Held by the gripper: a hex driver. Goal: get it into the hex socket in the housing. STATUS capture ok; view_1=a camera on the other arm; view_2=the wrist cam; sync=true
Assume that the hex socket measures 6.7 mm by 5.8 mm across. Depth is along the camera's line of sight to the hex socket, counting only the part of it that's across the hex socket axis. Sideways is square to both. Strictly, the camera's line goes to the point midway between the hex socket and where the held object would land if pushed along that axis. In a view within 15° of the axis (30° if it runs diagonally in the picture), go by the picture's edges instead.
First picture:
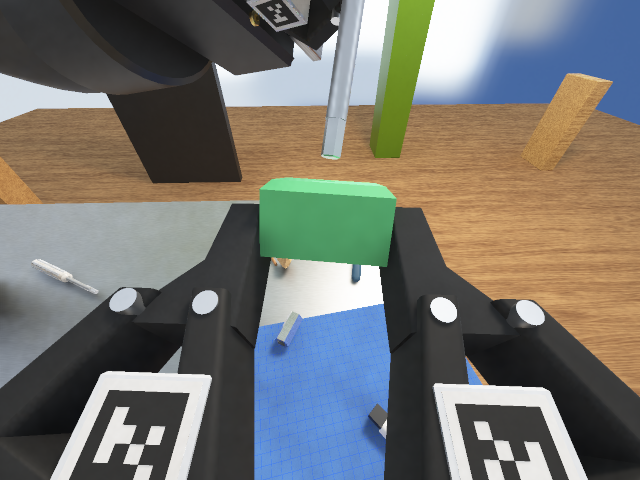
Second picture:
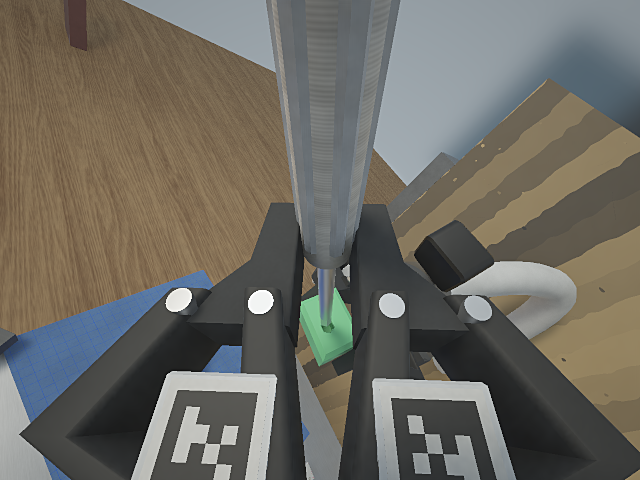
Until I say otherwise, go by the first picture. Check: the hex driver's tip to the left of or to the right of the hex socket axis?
Right
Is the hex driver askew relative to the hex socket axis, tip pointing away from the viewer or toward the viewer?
Toward
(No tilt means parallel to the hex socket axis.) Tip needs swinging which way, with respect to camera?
Away from the camera.
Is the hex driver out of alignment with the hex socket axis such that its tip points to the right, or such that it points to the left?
Left
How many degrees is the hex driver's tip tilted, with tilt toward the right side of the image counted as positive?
-5°
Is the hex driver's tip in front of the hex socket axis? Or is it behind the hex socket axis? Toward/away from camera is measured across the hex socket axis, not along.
Behind
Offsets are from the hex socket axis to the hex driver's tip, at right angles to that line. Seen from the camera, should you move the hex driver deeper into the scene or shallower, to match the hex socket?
Shallower
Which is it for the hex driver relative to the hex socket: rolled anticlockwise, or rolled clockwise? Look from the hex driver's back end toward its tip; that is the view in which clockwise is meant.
Clockwise
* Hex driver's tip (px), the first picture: (330, 157)
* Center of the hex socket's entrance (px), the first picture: (322, 180)
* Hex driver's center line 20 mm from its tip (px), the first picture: (341, 81)
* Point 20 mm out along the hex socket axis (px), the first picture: (327, 102)
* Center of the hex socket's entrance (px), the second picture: (327, 326)
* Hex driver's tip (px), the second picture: (325, 321)
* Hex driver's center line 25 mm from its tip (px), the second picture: (325, 302)
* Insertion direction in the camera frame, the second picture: [-0.12, 0.55, 0.83]
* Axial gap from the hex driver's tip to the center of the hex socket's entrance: 6 mm
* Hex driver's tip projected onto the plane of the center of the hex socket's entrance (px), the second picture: (323, 324)
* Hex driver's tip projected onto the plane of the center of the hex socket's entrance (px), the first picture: (328, 180)
